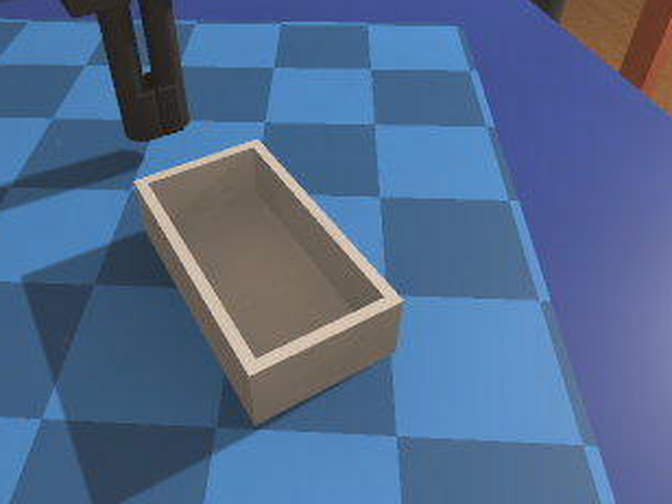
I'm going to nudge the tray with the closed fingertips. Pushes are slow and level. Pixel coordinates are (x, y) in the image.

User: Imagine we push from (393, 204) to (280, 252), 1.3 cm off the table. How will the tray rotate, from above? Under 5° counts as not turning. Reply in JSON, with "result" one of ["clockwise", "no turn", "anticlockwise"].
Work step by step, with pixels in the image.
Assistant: In the image, it goes mostly left.
The center of mass is at (256, 267). Projected to the push's height, it's at (256, 260).
The push's line passes through the center of mass.
Pushing left, through the center of mass, slides it with almost no turn.
Answer: {"result": "no turn"}
